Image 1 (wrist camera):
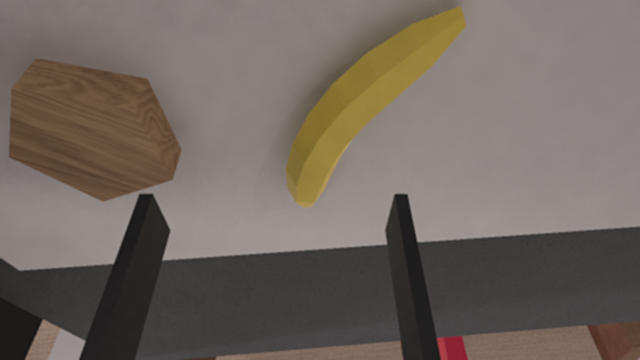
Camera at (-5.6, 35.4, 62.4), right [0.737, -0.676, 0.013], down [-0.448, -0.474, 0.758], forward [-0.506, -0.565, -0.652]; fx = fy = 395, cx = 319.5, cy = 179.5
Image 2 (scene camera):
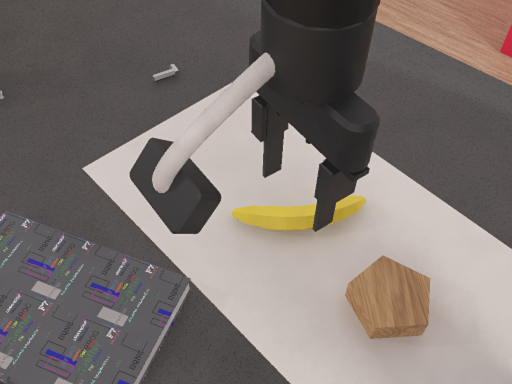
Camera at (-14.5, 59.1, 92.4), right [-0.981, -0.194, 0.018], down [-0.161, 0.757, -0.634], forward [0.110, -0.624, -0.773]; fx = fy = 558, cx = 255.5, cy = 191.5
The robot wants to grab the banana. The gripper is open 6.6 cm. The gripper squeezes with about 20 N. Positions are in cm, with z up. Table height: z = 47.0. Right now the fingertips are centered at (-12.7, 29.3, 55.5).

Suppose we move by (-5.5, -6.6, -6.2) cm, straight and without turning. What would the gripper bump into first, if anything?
Nothing

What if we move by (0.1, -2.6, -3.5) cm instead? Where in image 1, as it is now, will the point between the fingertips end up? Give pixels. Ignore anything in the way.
(334, 165)

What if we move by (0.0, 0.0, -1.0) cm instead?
(278, 183)

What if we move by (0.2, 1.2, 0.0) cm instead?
(249, 189)

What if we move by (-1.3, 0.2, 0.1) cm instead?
(241, 227)

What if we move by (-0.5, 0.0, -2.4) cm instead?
(270, 158)

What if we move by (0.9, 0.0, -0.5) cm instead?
(299, 183)
